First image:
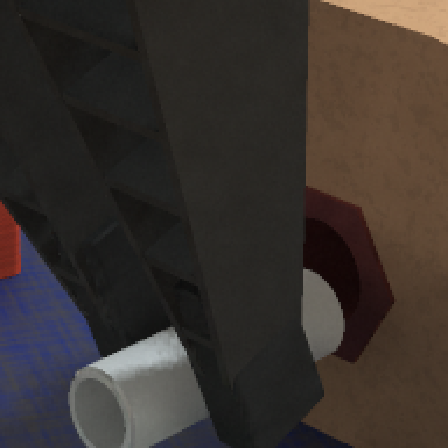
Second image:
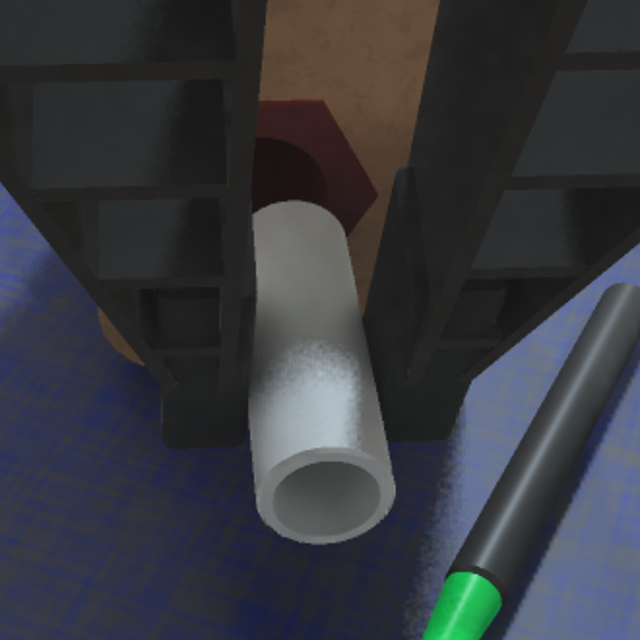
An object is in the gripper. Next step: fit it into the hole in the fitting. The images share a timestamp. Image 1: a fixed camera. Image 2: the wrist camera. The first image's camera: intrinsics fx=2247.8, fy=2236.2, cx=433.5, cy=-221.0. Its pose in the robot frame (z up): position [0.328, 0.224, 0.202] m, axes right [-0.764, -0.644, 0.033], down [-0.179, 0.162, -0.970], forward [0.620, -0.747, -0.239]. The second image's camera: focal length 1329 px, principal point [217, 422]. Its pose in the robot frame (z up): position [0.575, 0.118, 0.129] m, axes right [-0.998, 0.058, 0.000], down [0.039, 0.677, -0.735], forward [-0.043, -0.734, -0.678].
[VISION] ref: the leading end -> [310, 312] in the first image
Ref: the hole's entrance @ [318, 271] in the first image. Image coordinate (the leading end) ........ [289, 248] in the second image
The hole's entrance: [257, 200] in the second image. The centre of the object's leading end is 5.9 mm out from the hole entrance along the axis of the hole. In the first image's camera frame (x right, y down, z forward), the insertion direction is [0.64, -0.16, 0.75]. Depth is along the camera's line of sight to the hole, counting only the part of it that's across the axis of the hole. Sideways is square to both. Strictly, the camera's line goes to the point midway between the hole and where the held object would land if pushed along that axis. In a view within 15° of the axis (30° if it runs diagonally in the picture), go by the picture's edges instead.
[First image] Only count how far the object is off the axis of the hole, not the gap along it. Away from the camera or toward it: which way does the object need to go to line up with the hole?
away

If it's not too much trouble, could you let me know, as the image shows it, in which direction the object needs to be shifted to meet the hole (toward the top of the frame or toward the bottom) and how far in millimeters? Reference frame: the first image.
Toward the top of the frame, 5.4 mm

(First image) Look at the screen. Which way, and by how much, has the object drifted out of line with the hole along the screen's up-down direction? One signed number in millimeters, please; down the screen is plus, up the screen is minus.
+5.4 mm

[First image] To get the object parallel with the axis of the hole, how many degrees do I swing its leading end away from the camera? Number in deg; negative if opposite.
1
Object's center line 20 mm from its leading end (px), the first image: [222, 355]
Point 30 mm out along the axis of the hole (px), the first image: [188, 333]
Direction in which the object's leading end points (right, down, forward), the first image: [0.65, -0.17, 0.74]
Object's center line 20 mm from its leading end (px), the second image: [304, 346]
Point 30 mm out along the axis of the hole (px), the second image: [278, 343]
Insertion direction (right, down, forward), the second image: [-0.06, -0.68, 0.73]
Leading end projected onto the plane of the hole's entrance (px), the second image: [285, 223]
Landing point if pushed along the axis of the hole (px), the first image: [335, 300]

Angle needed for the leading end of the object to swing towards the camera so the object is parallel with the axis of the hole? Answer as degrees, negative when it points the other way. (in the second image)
0

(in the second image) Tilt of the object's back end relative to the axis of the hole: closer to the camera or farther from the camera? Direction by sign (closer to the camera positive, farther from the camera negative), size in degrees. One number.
0
